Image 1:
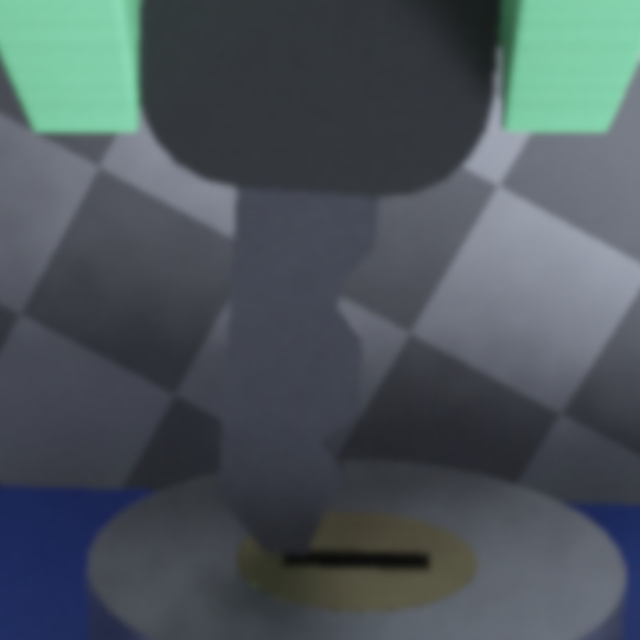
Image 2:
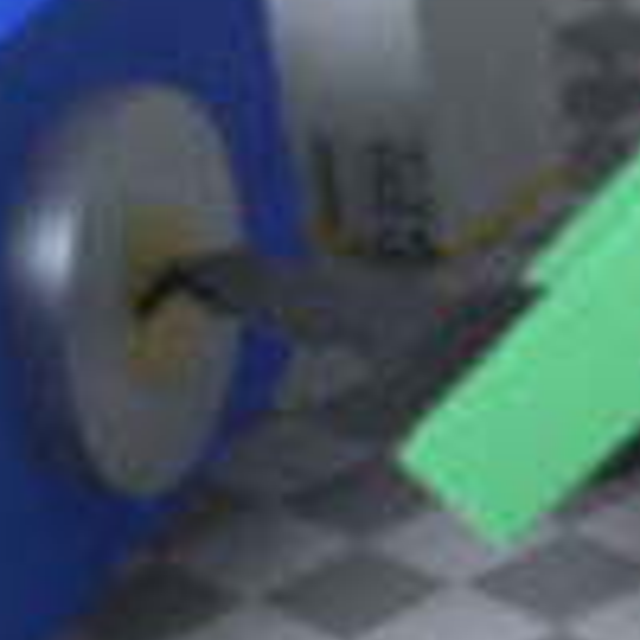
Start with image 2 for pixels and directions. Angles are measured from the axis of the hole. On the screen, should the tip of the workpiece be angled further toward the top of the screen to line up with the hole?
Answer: No
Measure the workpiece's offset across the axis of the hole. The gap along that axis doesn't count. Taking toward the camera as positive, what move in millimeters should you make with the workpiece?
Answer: 3.9 mm
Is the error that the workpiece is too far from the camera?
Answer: Yes
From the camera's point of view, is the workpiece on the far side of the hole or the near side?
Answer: The far side
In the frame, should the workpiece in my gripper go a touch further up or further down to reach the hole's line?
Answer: down
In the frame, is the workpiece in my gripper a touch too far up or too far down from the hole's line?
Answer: up
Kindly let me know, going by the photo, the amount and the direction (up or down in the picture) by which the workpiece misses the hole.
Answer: Up, 1.6 mm
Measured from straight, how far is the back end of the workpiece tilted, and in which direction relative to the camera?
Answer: 3°, away from the camera
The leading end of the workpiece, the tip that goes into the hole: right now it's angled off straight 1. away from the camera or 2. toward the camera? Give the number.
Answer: 2
